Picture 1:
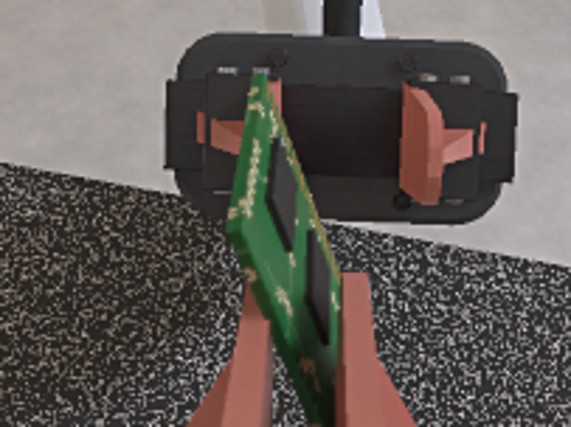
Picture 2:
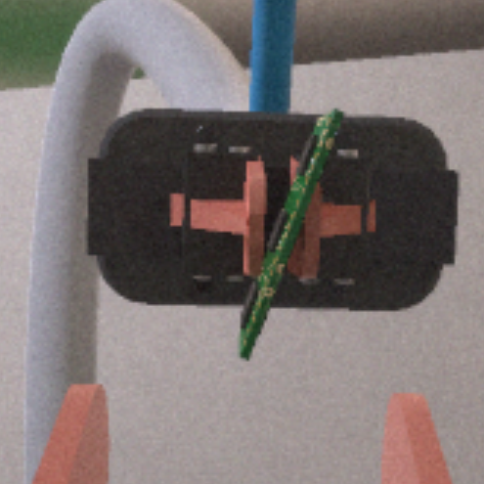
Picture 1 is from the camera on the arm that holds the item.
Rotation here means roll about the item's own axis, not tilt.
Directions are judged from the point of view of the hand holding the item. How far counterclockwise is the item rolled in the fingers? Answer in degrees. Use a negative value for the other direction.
19
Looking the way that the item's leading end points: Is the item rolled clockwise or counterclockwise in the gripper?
counterclockwise
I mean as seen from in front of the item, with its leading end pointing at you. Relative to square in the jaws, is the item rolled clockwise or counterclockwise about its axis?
clockwise
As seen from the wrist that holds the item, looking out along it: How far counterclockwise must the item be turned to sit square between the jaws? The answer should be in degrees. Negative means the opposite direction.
-19
